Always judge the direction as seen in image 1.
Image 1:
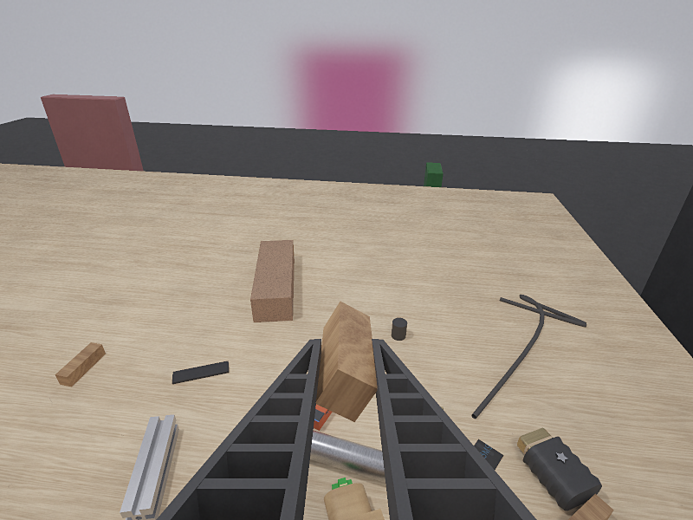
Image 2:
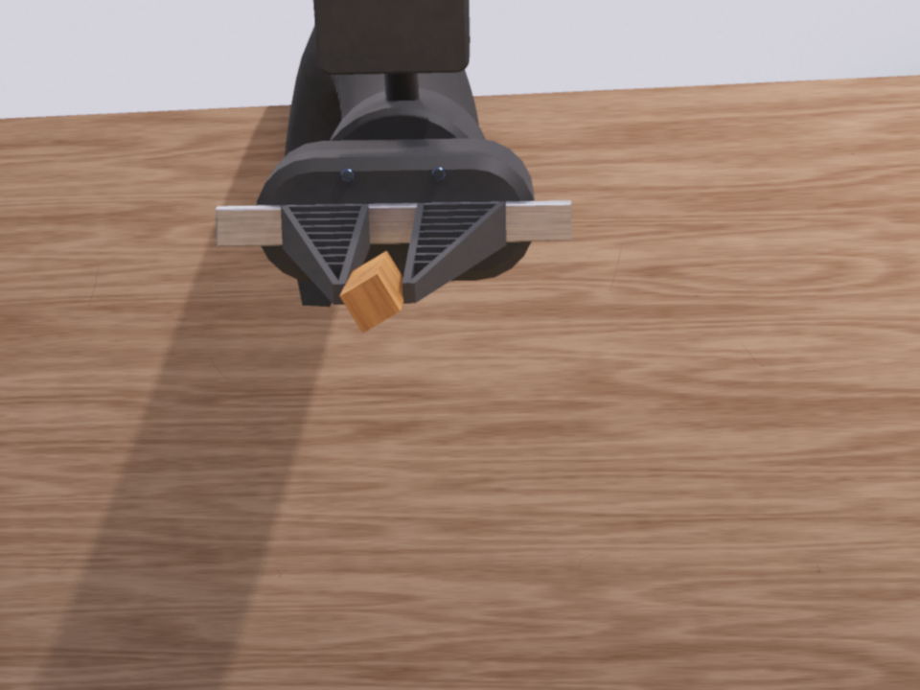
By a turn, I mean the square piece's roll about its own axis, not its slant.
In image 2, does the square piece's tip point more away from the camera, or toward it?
toward
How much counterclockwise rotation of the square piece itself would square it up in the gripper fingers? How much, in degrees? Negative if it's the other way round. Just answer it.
30
